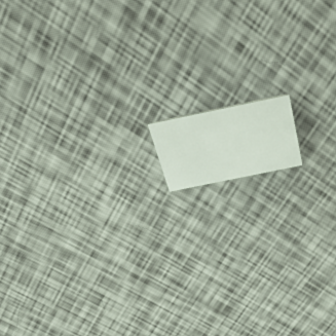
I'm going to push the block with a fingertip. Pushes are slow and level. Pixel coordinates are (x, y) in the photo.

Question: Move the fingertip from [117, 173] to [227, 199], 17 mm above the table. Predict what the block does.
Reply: It slides, and turns counterclockwise by about 40° (seen from above).
